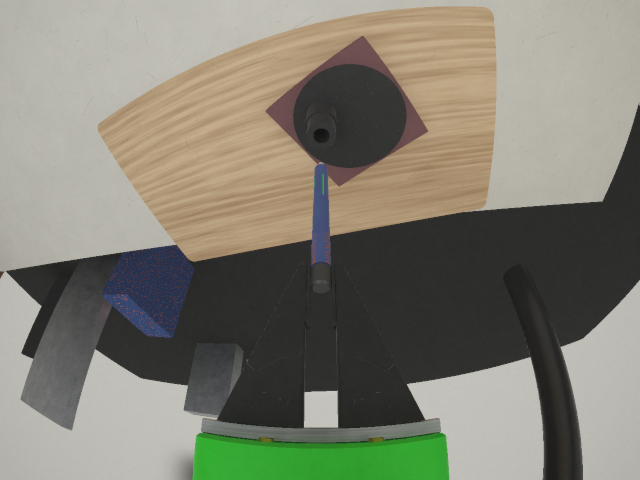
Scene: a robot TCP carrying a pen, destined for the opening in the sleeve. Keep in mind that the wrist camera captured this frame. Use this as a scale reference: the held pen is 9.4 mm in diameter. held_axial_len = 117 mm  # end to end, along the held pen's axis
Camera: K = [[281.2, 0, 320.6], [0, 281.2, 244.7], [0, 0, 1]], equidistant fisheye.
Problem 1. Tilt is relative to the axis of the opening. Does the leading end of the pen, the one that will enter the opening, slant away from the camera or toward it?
away

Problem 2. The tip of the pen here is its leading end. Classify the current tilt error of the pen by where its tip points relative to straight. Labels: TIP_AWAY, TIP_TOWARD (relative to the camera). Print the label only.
TIP_AWAY

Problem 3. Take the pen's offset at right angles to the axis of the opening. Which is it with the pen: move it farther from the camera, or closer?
Move it closer to the camera, 5.4 mm.

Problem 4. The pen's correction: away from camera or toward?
Toward the camera.
